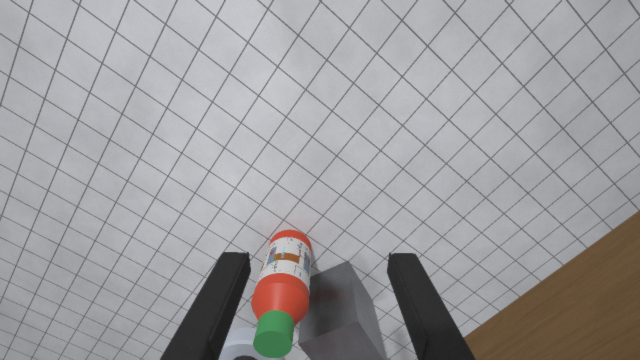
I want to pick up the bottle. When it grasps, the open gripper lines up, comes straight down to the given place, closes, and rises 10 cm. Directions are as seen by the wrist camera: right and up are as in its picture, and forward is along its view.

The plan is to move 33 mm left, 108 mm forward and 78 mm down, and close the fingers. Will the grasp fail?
No

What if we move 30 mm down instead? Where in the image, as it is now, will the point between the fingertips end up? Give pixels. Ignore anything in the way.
(319, 341)

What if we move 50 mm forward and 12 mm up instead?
(319, 212)
